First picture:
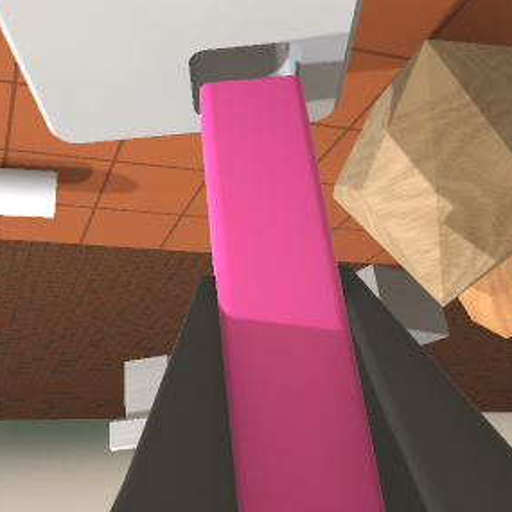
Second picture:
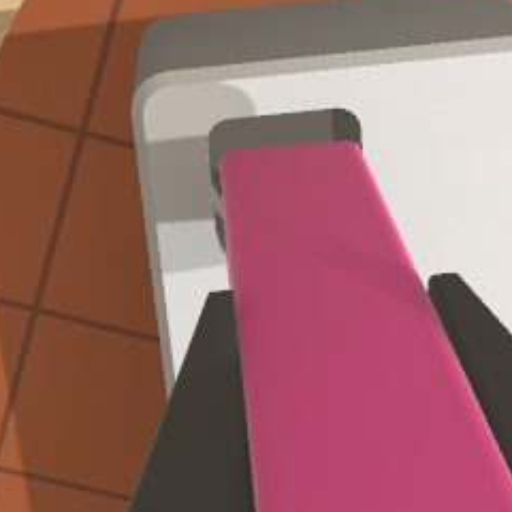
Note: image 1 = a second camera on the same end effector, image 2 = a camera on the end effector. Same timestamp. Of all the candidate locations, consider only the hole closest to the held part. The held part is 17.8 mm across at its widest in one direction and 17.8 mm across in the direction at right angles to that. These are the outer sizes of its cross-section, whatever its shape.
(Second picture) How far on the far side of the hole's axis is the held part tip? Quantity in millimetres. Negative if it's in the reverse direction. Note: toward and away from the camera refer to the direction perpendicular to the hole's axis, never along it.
0.6

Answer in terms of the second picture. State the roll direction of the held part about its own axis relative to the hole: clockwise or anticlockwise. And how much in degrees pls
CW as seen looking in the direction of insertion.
clockwise, 1 deg

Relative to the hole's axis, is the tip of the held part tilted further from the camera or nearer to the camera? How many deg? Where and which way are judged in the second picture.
nearer, 1 deg
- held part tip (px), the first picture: (248, 107)
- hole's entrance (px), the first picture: (245, 82)
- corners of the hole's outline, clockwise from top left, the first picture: (187, 51), (303, 40), (295, 108), (194, 118)
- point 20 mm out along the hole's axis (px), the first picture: (257, 173)
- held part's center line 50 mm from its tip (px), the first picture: (286, 384)
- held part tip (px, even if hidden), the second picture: (292, 208)
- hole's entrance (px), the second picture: (287, 185)
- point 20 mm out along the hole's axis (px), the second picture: (304, 249)
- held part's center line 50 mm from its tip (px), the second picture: (354, 449)
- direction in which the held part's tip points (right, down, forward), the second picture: [-0.01, -0.35, 0.94]
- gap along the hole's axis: 6.3 mm
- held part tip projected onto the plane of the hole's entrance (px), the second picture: (287, 190)
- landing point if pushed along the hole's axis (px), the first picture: (245, 80)
